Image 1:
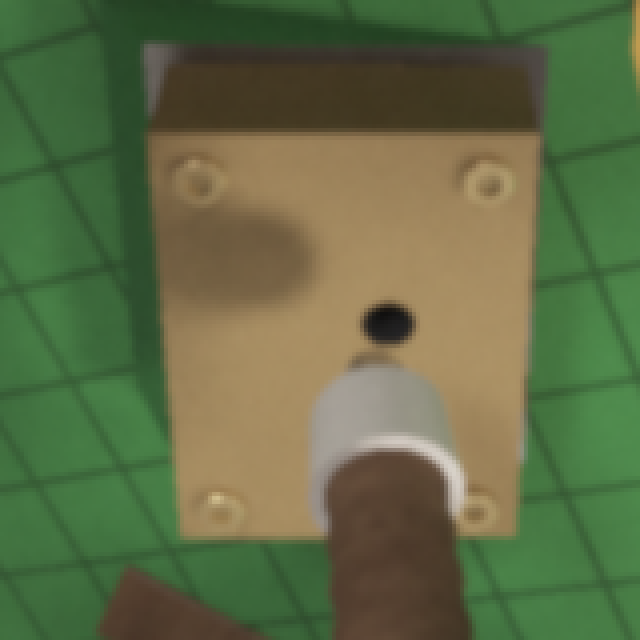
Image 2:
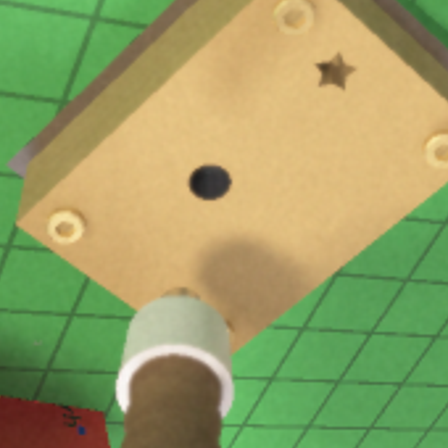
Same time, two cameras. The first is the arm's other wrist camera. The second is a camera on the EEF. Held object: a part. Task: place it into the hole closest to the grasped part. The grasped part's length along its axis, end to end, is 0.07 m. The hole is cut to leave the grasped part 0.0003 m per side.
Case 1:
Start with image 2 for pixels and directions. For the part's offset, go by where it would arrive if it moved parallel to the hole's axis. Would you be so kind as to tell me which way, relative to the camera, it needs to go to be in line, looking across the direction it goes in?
Toward the camera
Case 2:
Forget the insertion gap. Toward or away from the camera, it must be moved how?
Toward the camera
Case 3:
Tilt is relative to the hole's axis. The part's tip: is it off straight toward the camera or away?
Away, by 4°.
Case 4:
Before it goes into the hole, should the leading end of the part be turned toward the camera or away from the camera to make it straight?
toward
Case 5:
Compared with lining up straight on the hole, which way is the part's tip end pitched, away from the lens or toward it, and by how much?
Away from the lens, 4°
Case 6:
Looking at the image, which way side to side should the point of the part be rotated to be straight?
Left
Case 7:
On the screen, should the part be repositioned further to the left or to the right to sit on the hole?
It should be repositioned further to the right.
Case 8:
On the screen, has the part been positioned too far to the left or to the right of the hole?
It has been positioned too far to the left.
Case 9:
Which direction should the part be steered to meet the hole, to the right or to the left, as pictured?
It should be steered to the right.
